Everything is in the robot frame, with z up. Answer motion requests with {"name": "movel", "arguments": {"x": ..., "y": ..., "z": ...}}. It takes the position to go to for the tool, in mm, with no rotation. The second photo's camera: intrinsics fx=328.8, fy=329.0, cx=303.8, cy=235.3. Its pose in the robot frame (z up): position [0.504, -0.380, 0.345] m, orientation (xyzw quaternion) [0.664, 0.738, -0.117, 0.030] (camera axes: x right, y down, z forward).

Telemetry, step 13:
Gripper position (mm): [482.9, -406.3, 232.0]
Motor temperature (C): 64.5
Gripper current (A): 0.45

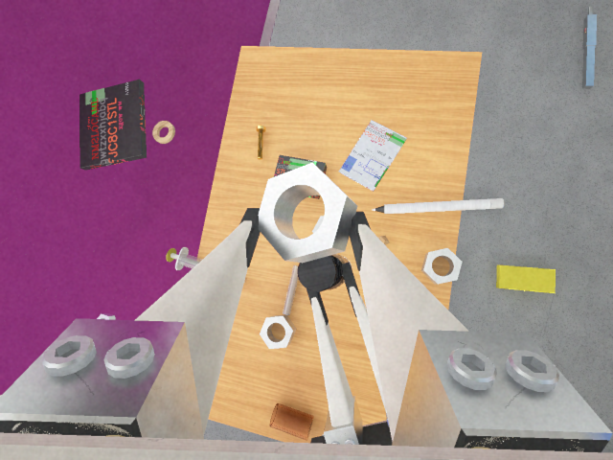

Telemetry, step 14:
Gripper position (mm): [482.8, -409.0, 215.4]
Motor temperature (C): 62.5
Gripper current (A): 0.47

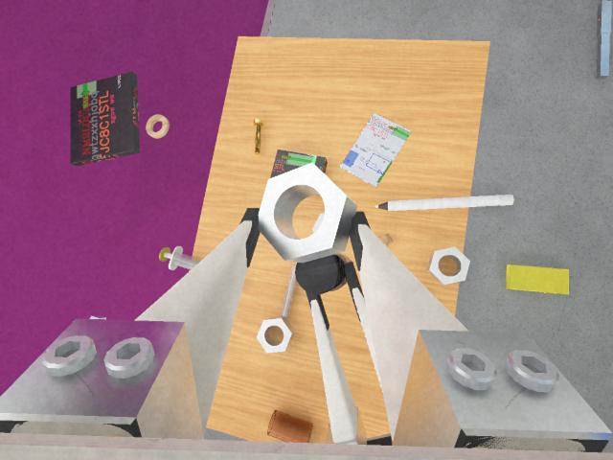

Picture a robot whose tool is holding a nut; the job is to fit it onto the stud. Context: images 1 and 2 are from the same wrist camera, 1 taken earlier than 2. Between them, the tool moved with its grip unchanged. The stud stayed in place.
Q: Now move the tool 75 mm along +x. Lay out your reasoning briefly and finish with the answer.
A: Now at [482.8, -409.0, 215.4]
Move by [75.0, 0.0, 0.0]
x: 482.8 + 75.0 = 557.8
y: -409.0 + 0.0 = -409.0
z: 215.4 + 0.0 = 215.4
=> {"name": "movel", "arguments": {"x": 557.8, "y": -409.0, "z": 215.4}}

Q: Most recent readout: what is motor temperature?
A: 62.5 C
